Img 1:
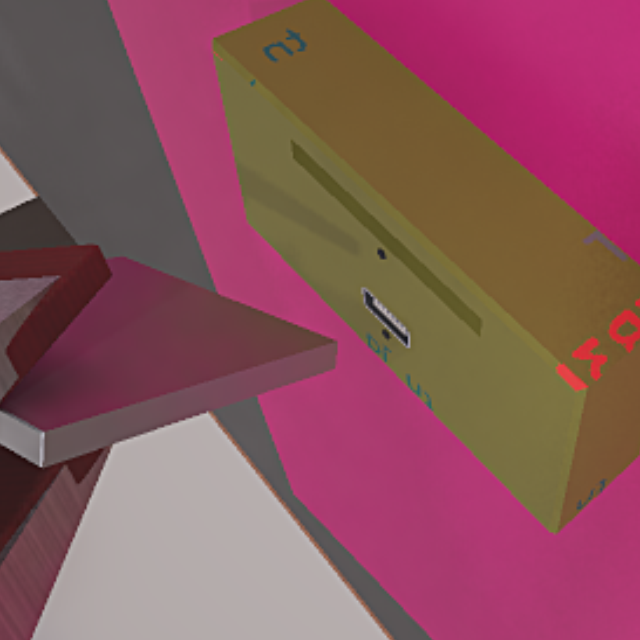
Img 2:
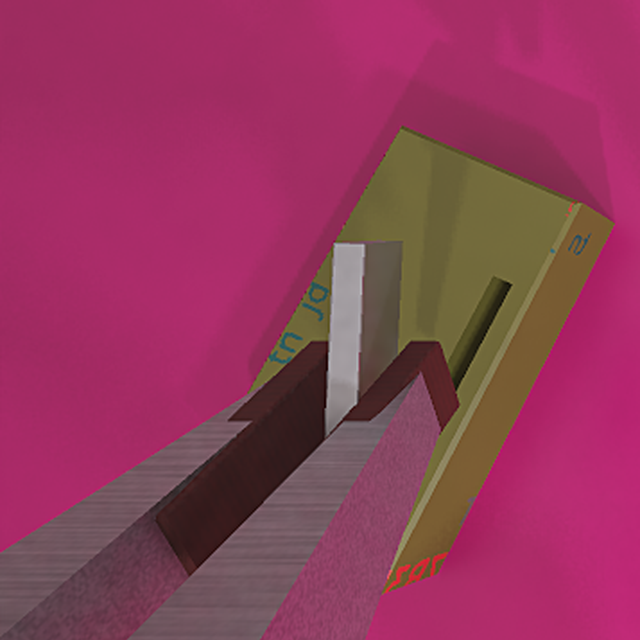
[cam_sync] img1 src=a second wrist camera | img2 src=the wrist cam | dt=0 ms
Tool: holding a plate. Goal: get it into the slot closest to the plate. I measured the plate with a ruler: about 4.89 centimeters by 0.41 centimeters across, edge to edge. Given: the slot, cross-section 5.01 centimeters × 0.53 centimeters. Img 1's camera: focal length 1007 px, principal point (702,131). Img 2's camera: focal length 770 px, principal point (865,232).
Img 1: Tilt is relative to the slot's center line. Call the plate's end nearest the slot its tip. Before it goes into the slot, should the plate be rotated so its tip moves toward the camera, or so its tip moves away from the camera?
It should be rotated so its tip moves toward the camera.

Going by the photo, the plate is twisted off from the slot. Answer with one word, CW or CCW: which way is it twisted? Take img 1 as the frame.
CCW

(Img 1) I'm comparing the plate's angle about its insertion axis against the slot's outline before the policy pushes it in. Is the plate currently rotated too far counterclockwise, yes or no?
Yes.

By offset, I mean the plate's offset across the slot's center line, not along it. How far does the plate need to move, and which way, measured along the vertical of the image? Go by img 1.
2.8 mm toward the bottom

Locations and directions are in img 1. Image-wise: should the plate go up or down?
Down

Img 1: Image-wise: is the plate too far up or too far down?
Too far up

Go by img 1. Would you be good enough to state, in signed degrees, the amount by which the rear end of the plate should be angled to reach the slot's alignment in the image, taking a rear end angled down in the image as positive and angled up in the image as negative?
+15°
